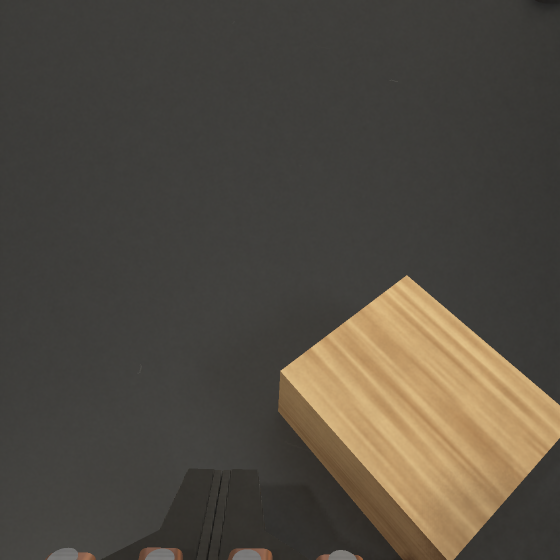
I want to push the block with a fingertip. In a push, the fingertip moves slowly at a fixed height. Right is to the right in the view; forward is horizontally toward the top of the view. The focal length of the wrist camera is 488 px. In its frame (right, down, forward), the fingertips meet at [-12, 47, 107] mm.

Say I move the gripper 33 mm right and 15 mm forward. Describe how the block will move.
It slides along with almost no turn.

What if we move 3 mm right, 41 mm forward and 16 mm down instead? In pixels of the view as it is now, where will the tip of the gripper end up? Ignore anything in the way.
[245, 355]
